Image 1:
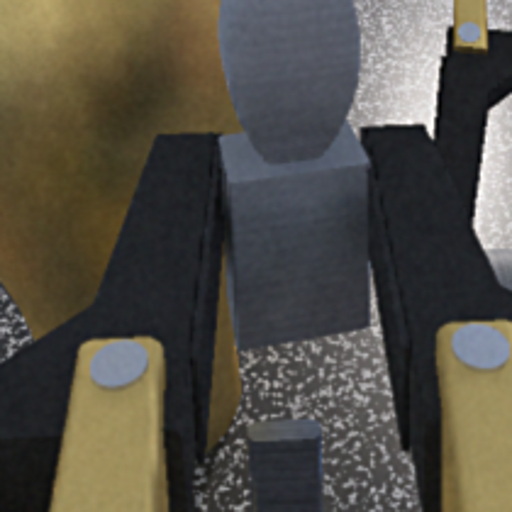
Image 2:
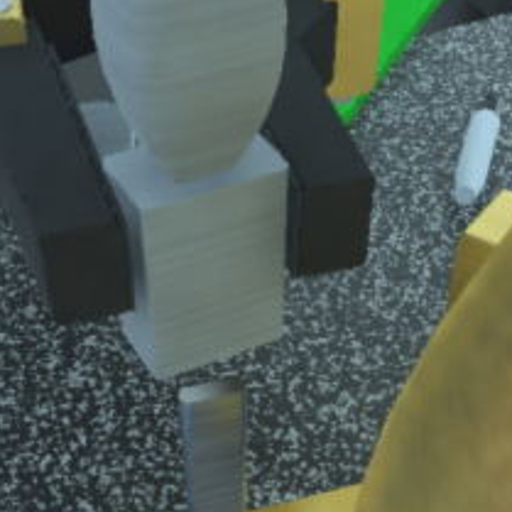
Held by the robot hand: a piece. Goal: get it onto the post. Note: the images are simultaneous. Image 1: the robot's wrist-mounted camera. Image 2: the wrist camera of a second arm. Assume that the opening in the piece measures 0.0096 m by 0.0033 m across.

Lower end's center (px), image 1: [297, 311]
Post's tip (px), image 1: [284, 430]
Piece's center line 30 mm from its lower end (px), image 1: [289, 89]
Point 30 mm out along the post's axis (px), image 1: [275, 213]
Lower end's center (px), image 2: [202, 334]
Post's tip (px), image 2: [212, 389]
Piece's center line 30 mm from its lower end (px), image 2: [192, 88]
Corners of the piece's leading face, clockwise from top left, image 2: [120, 330], [244, 289], [285, 338], [157, 383]
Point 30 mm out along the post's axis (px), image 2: [205, 185]
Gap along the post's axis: 13.3 mm
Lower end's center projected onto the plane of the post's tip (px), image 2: [206, 414]
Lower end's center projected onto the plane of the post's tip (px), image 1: [300, 400]
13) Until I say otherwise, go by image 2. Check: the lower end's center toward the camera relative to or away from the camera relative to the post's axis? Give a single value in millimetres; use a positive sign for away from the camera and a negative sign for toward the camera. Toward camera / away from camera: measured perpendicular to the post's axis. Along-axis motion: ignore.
-4.5
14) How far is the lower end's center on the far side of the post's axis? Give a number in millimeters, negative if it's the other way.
-4.5
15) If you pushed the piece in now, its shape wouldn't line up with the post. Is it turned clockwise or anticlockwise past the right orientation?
It's turned anticlockwise past it.
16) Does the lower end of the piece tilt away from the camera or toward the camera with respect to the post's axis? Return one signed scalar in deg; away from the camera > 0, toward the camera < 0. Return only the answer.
0.0
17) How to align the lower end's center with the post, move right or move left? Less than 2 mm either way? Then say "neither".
neither
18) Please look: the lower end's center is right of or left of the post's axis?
Left
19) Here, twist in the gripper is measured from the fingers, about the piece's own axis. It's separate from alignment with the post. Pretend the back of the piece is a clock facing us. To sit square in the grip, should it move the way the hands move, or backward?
It should move the way the hands move, 10.0°.
